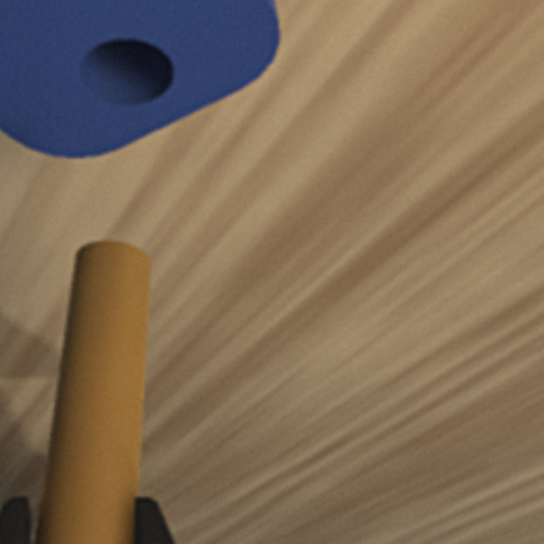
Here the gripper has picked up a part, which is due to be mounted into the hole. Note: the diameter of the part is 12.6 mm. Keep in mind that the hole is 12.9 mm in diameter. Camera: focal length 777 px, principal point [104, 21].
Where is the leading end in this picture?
[113, 261]

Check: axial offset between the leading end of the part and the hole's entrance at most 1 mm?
No

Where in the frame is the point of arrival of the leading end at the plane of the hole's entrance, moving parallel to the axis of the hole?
[114, 231]

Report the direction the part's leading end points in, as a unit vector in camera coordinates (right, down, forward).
[0.10, -0.68, 0.72]

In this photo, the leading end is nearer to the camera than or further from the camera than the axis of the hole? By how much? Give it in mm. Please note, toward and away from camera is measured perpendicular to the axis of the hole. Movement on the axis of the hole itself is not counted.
Further, 37.8 mm

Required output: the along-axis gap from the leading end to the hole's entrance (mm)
5.6 mm

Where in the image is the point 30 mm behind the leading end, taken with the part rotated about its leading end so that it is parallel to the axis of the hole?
[105, 461]

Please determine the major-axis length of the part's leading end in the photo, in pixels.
77 px

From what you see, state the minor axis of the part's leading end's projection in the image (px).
39 px

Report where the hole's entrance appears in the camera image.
[126, 73]

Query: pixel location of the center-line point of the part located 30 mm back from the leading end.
[93, 462]

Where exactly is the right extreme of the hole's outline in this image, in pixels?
[174, 75]
